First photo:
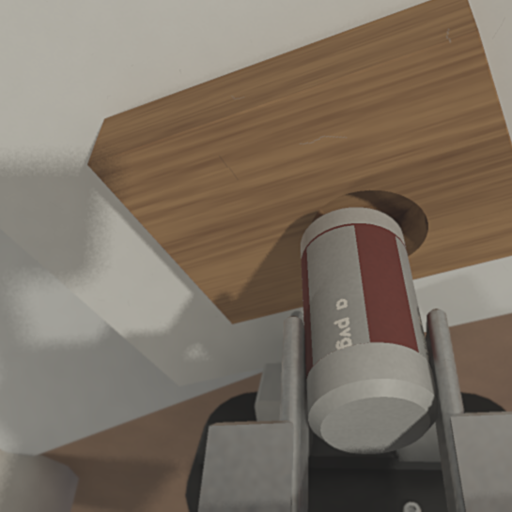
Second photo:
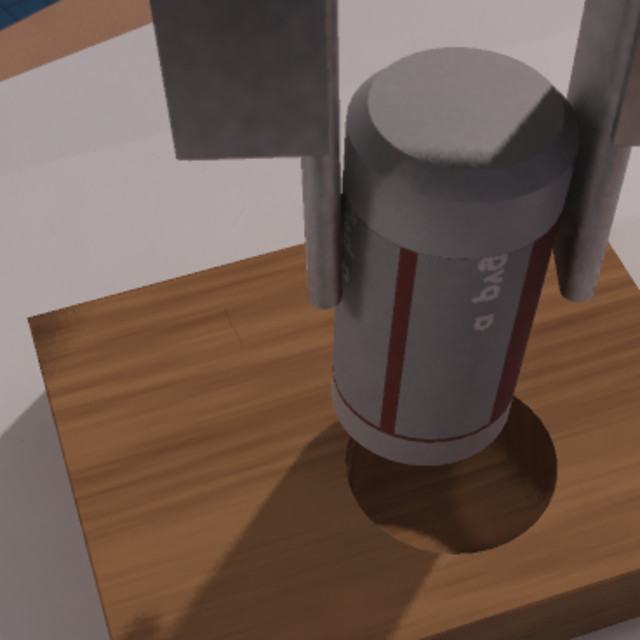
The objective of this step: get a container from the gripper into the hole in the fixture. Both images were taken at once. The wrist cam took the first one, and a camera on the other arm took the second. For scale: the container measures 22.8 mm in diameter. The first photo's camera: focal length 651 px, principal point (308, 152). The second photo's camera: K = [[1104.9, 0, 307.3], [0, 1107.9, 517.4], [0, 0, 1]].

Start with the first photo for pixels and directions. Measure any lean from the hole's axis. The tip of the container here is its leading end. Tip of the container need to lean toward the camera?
Yes
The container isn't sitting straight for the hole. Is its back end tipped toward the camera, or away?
Toward
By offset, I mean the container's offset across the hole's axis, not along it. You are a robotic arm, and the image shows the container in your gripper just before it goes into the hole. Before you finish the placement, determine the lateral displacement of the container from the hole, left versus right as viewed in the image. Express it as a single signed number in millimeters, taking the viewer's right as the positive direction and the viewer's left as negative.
-4.2 mm
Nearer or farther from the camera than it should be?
nearer
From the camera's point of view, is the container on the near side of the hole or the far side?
The near side.
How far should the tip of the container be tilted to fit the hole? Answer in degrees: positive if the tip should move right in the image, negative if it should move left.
+3°
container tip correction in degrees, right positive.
3
